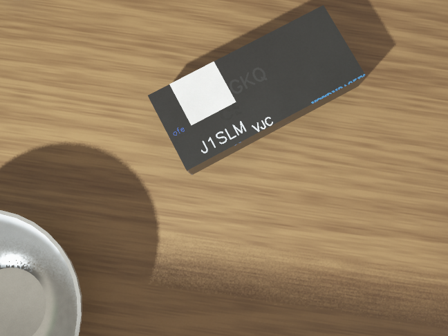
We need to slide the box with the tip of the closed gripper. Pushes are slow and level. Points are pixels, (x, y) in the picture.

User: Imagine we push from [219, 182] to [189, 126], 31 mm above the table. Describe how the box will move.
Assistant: It slides, and turns clockwise by about 20° (seen from above).

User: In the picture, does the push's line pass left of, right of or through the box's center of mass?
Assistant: Left of it

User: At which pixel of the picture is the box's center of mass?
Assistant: [257, 90]

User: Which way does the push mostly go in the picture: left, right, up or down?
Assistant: up
